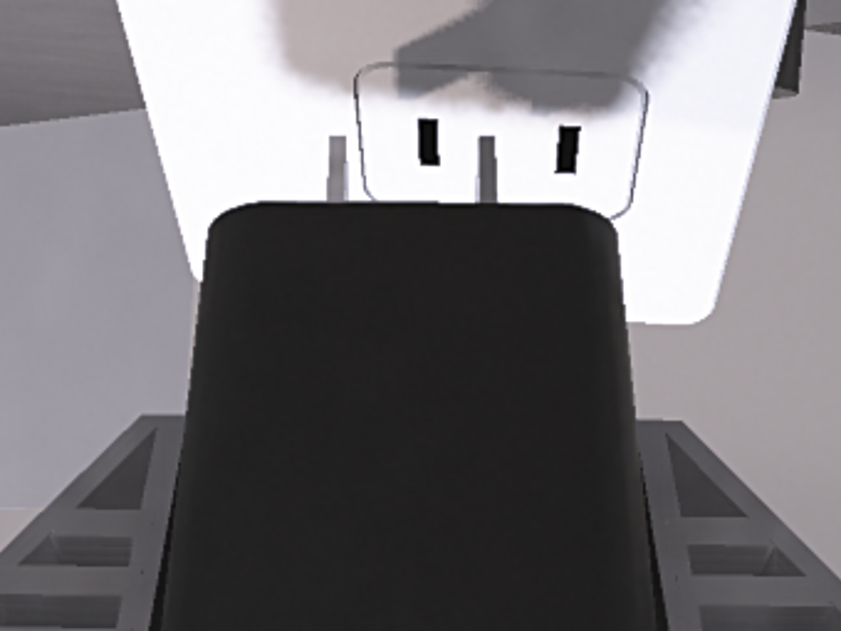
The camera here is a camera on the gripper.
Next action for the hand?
Tilt the grasped piece's rear end 6° left and 2° away from the camera, pivoting on its leading end. Shift the grasped piece 7 mm right and 4 mm away from the camera. Then guide it straight in.
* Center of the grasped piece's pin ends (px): (412, 156)
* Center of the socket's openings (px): (497, 146)
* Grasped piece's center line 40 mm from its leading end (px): (408, 577)
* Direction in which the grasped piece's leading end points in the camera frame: [0.03, -0.82, 0.57]
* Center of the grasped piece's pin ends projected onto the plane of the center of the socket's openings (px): (418, 108)
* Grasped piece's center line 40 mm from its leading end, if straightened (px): (353, 582)
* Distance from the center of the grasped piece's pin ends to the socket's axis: 8 mm
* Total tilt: 6°
